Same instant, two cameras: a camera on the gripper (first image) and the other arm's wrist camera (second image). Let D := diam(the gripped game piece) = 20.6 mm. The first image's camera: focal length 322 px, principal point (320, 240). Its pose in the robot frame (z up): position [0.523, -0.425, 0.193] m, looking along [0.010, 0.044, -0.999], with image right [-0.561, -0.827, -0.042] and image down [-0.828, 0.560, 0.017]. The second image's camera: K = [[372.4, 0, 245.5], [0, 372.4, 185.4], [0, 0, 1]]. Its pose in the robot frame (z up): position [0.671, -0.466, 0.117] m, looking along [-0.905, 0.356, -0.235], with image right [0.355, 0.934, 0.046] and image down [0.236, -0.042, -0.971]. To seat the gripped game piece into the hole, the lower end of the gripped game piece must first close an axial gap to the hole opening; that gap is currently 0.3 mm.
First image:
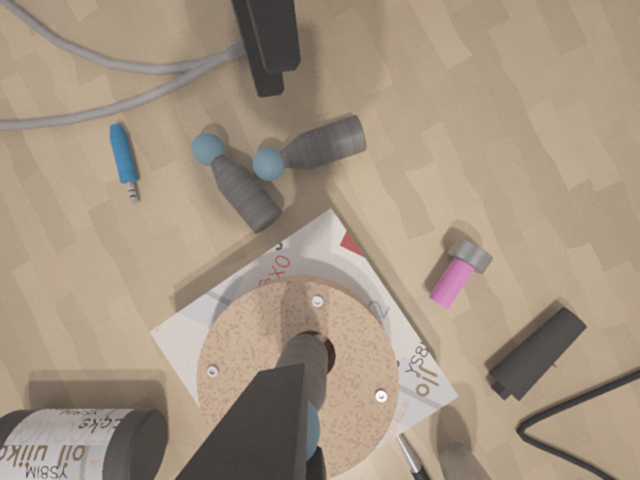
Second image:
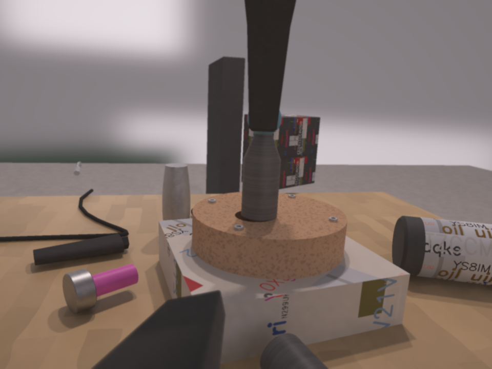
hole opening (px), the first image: (310, 355)
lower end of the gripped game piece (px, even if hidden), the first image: (304, 356)
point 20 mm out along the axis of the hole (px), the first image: (307, 375)
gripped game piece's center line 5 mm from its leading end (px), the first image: (303, 361)
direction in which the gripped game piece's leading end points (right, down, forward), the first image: [0.04, 0.00, 1.00]
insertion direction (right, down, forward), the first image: [0.04, -0.02, 1.00]
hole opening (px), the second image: (254, 215)
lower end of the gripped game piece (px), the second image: (258, 215)
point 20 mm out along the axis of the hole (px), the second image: (256, 181)
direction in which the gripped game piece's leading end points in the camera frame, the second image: [-0.04, 0.97, 0.25]
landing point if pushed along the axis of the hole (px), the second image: (258, 216)
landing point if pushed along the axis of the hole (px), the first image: (305, 356)
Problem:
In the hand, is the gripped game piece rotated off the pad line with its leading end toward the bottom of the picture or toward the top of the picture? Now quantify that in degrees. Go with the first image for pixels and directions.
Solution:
0.0°
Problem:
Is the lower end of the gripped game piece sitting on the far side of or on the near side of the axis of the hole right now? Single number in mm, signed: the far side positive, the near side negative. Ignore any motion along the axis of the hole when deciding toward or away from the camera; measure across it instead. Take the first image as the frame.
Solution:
+0.9
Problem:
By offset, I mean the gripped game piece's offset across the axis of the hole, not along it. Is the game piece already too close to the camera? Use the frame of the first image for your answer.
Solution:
No
